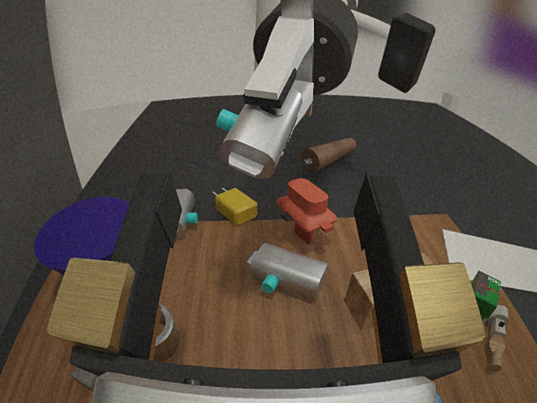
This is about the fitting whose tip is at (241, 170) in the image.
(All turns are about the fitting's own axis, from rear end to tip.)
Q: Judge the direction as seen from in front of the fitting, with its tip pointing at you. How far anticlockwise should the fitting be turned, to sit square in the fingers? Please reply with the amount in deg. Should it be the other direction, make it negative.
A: 21

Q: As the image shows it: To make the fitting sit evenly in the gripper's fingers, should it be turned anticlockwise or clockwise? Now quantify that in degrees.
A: 21° anticlockwise

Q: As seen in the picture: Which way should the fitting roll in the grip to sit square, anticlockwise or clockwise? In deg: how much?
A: 21° anticlockwise

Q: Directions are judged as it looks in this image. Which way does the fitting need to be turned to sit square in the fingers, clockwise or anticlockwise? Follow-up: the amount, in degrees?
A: 21° anticlockwise
